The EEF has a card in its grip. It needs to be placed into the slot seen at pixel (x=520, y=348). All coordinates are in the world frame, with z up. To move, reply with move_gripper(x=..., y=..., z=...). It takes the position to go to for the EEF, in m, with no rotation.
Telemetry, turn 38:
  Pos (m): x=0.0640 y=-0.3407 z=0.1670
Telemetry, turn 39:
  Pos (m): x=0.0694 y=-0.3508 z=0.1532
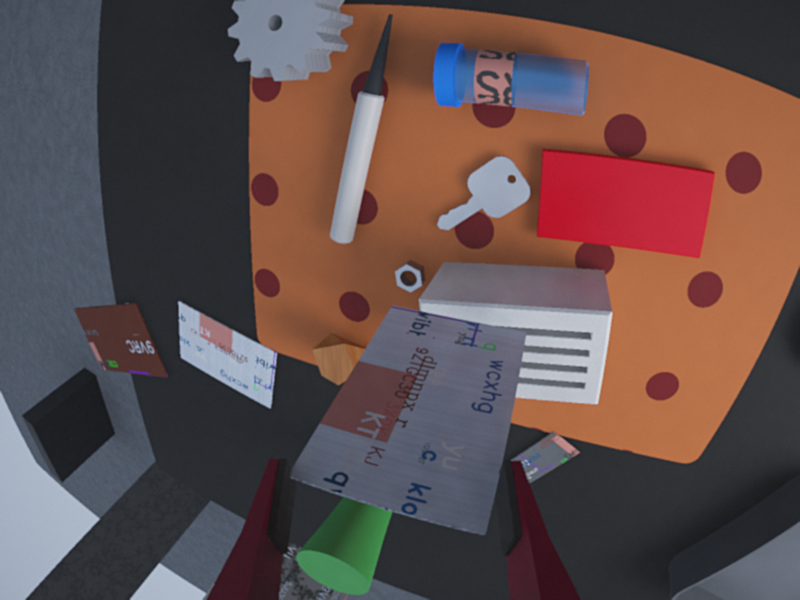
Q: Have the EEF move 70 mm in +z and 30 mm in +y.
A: move_gripper(x=0.0694, y=-0.3208, z=0.2232)

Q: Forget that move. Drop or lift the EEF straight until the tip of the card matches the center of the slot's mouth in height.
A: move_gripper(x=0.0694, y=-0.3508, z=0.1486)

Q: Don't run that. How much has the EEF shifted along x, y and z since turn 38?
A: x=0.0054 y=-0.0101 z=-0.0138
